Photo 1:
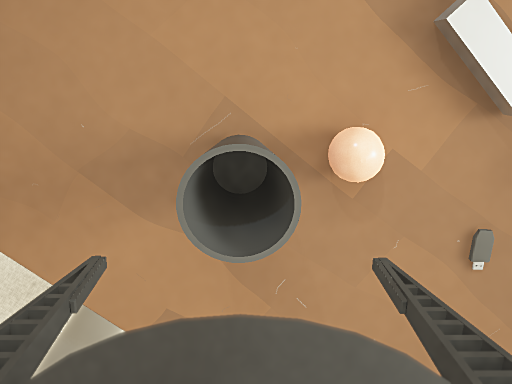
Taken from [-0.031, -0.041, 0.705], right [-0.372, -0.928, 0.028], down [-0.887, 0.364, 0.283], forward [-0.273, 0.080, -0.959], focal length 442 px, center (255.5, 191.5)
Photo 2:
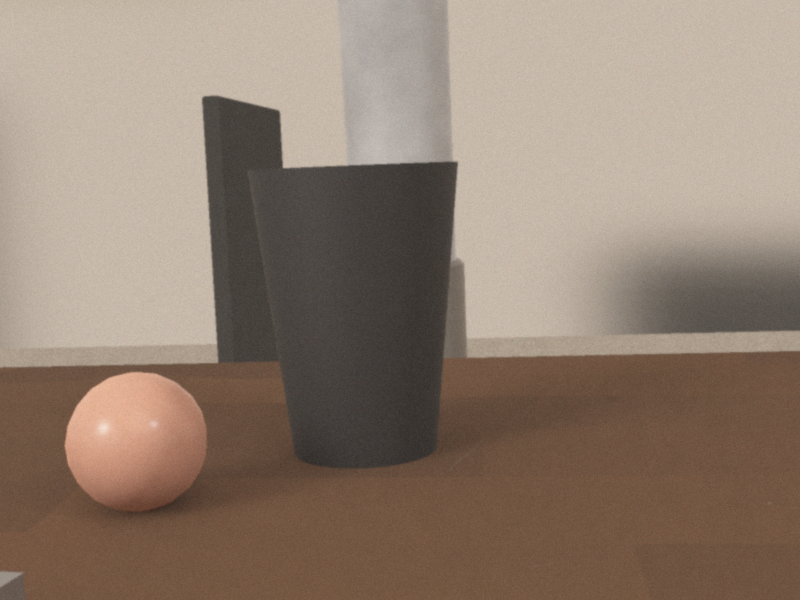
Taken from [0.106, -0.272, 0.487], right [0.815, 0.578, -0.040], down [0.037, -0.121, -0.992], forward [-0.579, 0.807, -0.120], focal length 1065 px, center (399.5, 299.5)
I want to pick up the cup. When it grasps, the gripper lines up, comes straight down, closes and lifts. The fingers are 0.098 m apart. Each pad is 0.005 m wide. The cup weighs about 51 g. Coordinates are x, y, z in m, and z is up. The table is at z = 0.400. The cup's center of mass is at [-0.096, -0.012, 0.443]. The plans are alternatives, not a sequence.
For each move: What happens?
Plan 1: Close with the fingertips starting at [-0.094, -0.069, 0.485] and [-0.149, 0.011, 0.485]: It slips out as the fingers close.
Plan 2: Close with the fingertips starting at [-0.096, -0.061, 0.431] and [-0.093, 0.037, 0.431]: It's held firmly, and lifts cleanly.
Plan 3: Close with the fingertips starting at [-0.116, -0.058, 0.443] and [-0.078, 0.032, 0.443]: It's held firmly, and lifts cleanly.
